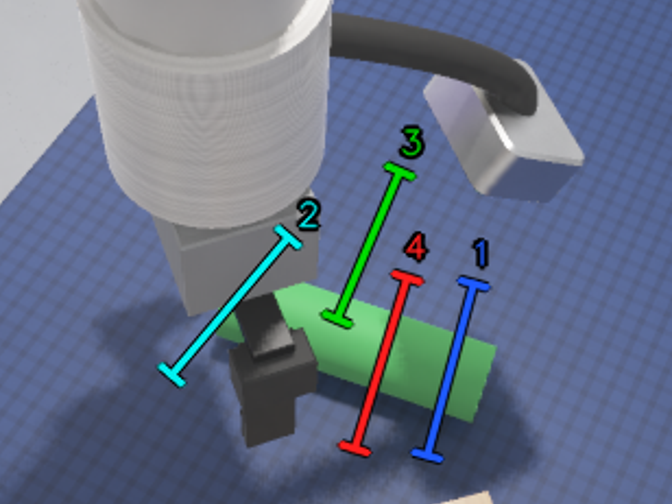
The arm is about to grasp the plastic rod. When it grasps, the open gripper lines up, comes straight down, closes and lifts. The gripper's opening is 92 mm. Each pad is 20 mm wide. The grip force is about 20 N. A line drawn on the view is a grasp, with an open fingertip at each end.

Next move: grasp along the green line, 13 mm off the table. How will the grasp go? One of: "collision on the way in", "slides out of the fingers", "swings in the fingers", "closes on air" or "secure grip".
collision on the way in
